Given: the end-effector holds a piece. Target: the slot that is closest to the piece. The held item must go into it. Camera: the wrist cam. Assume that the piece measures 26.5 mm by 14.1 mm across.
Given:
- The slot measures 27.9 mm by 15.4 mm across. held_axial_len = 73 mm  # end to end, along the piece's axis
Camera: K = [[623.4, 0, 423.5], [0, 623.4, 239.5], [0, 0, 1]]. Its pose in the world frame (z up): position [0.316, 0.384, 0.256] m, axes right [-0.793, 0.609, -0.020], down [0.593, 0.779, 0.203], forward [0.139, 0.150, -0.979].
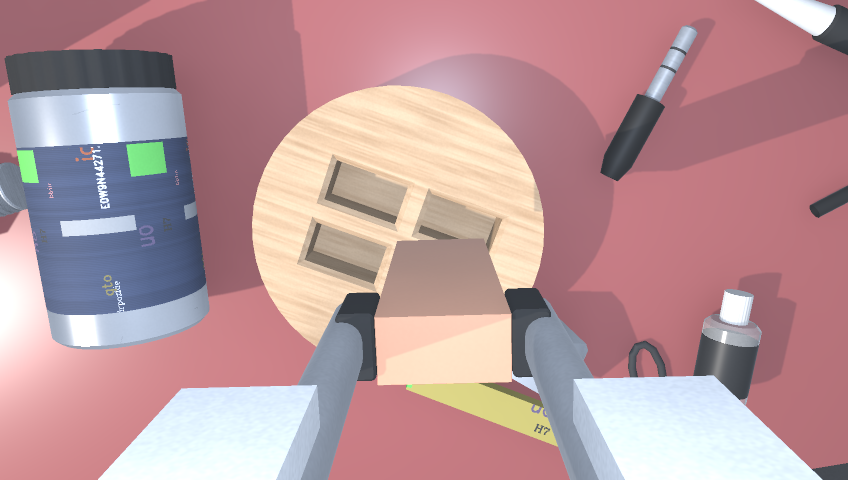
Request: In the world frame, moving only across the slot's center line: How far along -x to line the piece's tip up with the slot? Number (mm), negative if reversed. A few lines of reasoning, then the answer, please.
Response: Move right ≈ 7.5 mm, along [-0.79, 0.61, 0.00]
Move toward the bottom of the picture ≈ -3.5 mm, along [0.61, 0.79, 0.00]
x: 7.5 × -0.79 + -3.5 × 0.61 = -8.1 mm
=> 8.1
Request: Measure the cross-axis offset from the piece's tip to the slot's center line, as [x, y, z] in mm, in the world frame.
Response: [-8.1, 1.7, 0.0]
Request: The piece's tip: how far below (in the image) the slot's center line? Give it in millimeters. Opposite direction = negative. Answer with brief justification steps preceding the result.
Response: Leading end at [441, 261], slot at [460, 226]
Gap along the axis ≈ 40.4 mm
Pushed straight in, it lands at [440, 236]
Its miss has a component of 9.3 px toward the bottom of the picture
Scale that way ≈ 2.64 px/mm
Offset = 9.3 / 2.64 = 3.5 mm
=> 3.5
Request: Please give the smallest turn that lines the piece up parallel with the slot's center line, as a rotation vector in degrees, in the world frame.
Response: [0, 0, 0]
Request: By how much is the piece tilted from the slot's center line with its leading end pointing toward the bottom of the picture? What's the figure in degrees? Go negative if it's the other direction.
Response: 0
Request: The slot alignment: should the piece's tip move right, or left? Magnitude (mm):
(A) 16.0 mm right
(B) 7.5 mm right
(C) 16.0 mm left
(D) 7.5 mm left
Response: B
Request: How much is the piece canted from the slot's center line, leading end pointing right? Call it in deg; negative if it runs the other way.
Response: 0
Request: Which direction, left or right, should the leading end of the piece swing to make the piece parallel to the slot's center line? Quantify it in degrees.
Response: 0°
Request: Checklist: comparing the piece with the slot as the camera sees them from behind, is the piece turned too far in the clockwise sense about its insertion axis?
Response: No
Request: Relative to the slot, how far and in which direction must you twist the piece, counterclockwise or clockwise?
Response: Twist it 22° clockwise.
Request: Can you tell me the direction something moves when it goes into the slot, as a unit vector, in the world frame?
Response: [0.00, 0.00, -1.00]
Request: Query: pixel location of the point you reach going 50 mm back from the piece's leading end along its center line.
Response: [442, 313]
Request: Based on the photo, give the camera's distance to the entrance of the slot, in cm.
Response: 23.2 cm
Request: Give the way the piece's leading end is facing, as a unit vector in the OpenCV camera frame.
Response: [0.02, -0.20, 0.98]
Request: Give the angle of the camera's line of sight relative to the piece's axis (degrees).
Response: 14°
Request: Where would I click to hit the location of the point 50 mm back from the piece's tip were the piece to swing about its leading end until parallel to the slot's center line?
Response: [442, 313]
